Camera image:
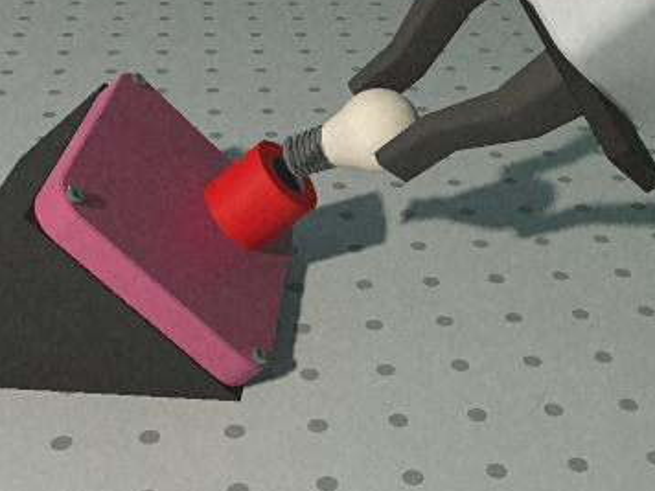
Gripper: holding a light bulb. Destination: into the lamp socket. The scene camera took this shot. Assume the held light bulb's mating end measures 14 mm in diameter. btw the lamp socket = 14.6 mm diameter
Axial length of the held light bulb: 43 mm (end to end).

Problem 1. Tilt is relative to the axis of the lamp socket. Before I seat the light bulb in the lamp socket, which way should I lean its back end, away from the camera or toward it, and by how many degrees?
Away from the camera, by 7 degrees.
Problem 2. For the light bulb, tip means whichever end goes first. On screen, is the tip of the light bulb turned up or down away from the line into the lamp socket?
up
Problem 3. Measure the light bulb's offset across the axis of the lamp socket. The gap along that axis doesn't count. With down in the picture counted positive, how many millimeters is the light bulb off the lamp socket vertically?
-3.1 mm
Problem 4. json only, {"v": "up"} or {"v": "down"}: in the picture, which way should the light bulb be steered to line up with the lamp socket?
{"v": "down"}
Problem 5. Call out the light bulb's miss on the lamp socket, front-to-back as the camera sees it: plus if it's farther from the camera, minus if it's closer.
-7.0 mm
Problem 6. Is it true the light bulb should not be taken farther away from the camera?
No
